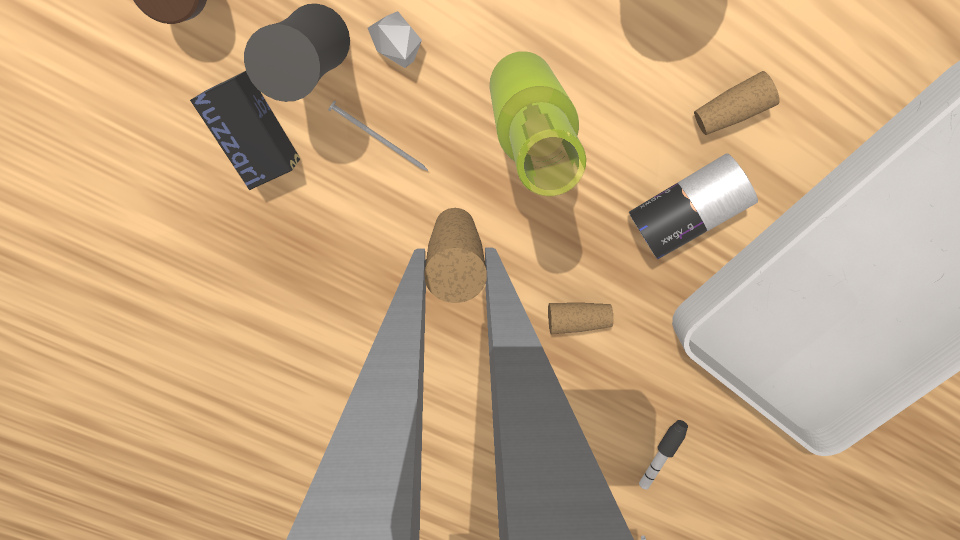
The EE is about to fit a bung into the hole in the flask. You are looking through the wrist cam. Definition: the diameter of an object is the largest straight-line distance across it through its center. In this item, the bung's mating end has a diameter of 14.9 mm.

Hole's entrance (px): (551, 164)
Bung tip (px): (454, 225)
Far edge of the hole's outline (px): (554, 189)
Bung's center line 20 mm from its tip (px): (455, 256)
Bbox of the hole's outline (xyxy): [524, 137, 579, 190]
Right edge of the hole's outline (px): (579, 159)
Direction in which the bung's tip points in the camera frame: [-0.04, -0.47, 0.88]
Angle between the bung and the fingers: 15°
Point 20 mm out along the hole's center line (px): (561, 189)
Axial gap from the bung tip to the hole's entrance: 1.4 mm
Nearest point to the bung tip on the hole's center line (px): (552, 165)
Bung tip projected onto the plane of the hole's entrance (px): (454, 223)
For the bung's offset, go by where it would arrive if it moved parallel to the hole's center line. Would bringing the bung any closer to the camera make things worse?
No
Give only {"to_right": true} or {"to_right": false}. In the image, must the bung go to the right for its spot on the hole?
{"to_right": true}
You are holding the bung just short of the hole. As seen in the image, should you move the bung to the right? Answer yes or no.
Yes
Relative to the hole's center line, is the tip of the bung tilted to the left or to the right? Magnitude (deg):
1° left
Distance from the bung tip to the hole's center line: 33.4 mm
